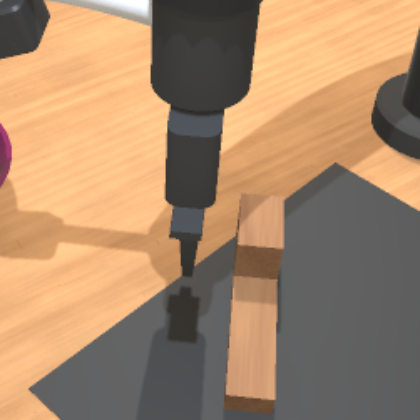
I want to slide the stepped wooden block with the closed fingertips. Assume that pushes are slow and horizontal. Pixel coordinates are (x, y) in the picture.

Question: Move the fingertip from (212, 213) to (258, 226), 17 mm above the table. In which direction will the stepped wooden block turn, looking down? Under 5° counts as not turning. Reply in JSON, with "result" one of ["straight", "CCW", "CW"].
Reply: {"result": "CW"}
